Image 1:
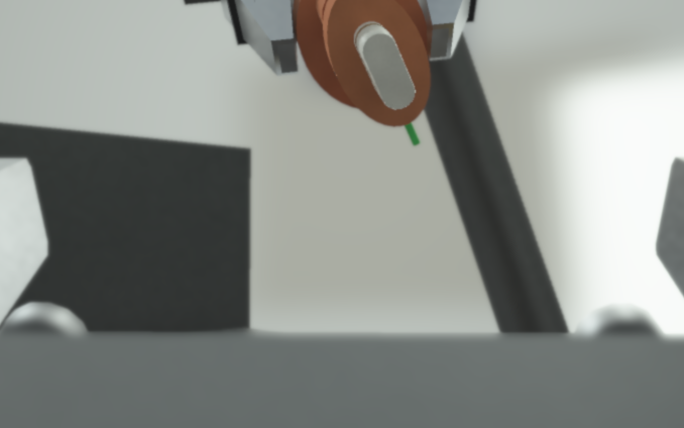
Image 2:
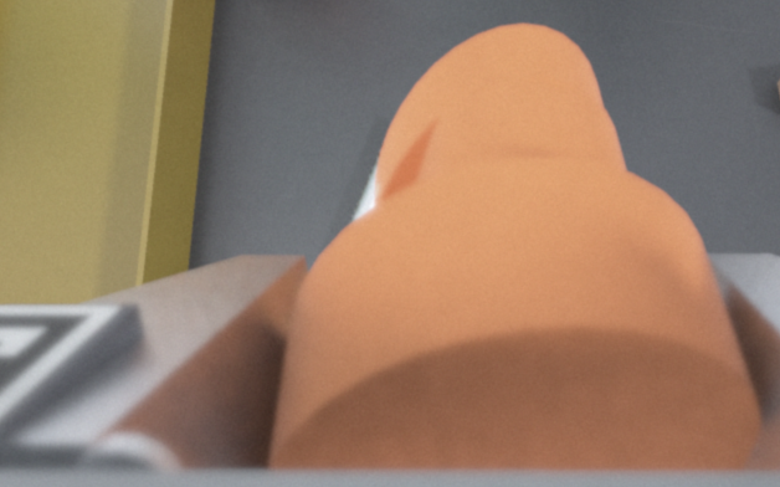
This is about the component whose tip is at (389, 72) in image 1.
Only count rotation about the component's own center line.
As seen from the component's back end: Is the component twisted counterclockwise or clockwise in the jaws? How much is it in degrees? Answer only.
Clockwise, 20°
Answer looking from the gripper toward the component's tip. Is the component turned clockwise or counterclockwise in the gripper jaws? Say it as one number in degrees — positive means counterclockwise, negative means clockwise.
-20
